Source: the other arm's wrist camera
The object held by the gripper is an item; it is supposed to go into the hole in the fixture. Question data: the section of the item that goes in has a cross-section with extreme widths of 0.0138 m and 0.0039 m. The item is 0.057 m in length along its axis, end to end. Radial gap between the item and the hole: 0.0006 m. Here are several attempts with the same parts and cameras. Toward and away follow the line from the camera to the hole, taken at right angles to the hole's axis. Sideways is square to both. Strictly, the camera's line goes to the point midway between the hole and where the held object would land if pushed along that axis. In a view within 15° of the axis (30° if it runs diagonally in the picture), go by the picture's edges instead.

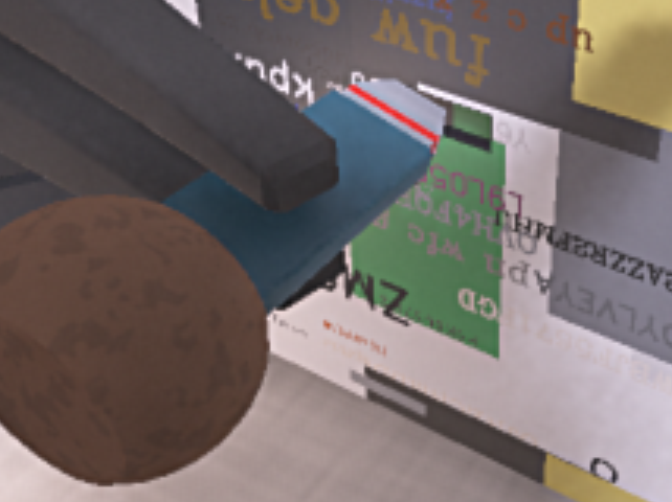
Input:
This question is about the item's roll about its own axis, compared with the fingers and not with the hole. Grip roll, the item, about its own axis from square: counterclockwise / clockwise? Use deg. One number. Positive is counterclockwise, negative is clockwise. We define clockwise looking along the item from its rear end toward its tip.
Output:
-16.3
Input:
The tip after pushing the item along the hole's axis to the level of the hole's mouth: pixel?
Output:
[425, 96]

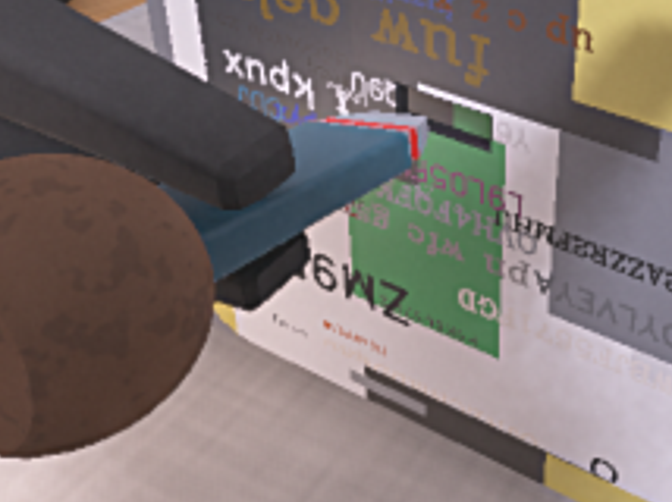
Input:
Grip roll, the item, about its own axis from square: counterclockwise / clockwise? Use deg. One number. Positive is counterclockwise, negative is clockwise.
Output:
12.4
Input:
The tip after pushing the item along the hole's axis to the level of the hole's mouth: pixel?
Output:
[431, 101]

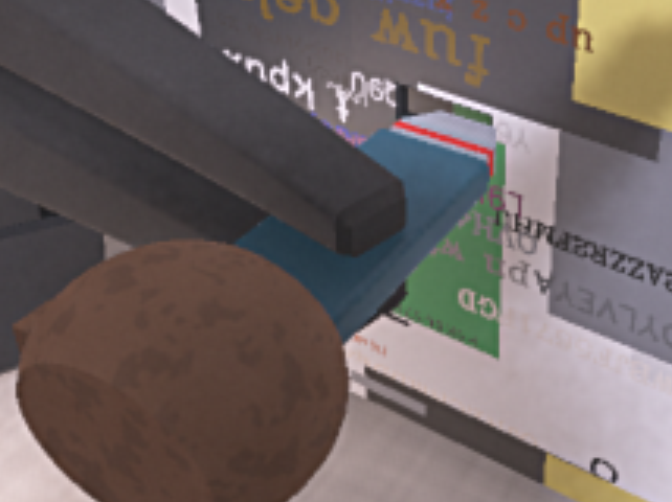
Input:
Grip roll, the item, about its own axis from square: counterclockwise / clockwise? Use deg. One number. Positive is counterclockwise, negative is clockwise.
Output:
-0.9
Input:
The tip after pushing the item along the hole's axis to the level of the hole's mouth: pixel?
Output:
[476, 120]

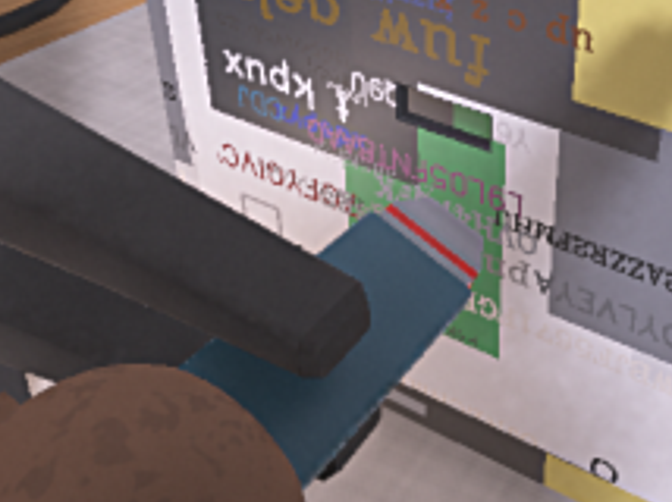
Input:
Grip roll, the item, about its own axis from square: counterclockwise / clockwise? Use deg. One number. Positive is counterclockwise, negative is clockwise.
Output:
-24.0
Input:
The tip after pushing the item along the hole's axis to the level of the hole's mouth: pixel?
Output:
[499, 180]

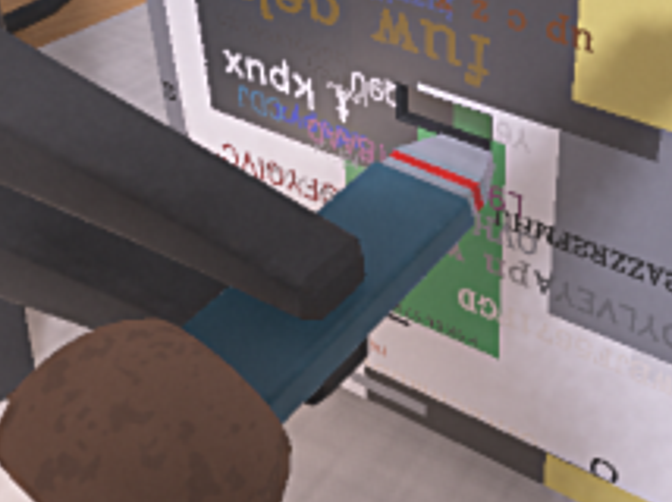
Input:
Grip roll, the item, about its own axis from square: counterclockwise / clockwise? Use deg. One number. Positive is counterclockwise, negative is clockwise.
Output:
4.3
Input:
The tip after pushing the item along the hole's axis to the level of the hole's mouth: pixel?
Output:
[486, 134]

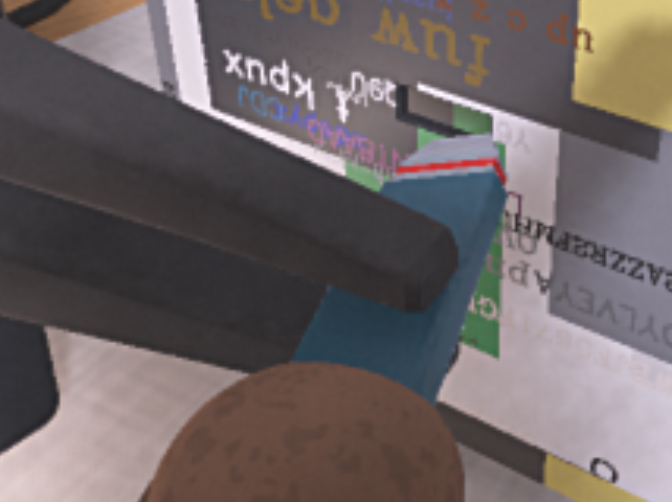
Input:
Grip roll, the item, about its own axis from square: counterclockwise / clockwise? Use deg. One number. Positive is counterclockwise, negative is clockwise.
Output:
17.6
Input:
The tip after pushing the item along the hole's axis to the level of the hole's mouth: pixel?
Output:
[479, 131]

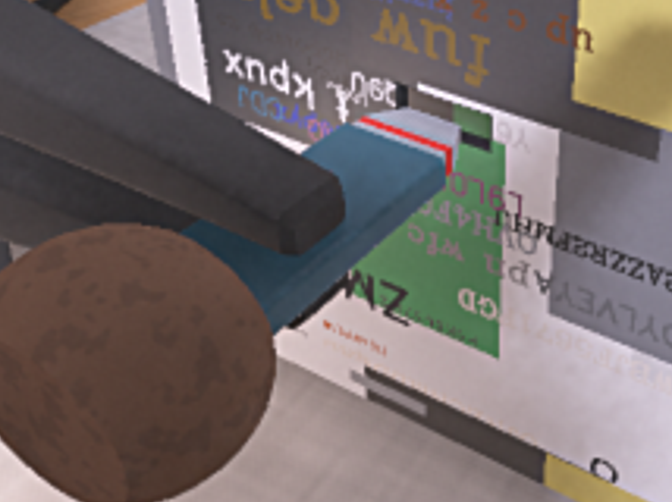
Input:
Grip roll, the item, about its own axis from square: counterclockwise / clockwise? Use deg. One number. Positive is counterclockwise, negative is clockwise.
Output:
0.0
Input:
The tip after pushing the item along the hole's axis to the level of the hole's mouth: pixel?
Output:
[442, 117]
